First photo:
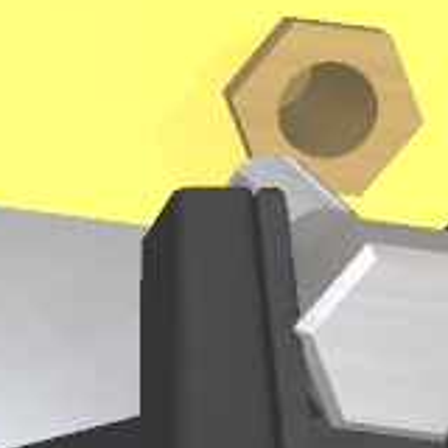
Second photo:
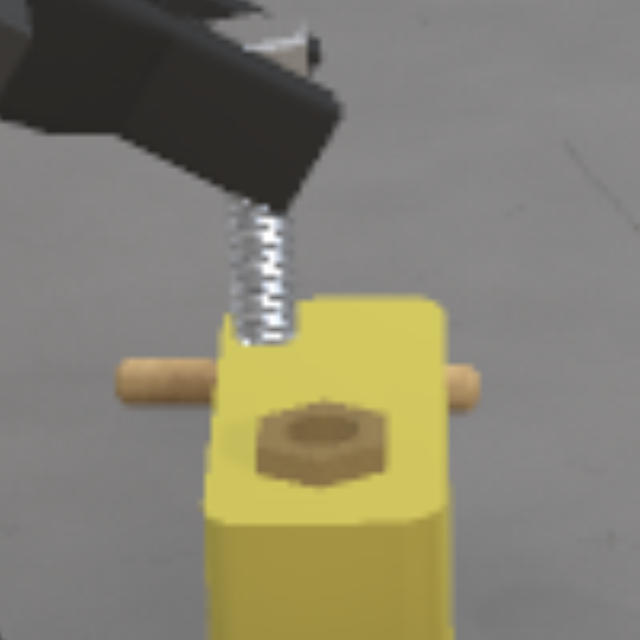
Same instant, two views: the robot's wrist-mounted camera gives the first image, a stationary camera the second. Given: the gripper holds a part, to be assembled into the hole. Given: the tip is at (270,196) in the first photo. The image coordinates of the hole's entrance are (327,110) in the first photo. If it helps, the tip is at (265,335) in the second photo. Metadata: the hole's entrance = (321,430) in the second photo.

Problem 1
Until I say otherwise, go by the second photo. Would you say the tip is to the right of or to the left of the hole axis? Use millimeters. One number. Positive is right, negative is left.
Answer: -6.2
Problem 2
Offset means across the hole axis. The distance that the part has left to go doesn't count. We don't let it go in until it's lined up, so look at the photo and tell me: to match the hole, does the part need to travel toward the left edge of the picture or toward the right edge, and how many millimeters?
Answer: Toward the right edge, 6.2 mm
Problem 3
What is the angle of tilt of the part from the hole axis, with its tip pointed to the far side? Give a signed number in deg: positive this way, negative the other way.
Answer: -1.1
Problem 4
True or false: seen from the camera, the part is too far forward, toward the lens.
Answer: False
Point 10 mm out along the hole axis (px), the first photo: (362,135)
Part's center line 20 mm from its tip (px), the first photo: (334,266)
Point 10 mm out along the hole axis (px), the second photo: (318,348)
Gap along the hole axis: 9.2 mm
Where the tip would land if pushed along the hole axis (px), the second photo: (268,409)
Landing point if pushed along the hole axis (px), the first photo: (243,170)
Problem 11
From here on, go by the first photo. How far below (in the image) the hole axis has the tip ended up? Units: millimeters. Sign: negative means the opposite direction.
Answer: 5.6
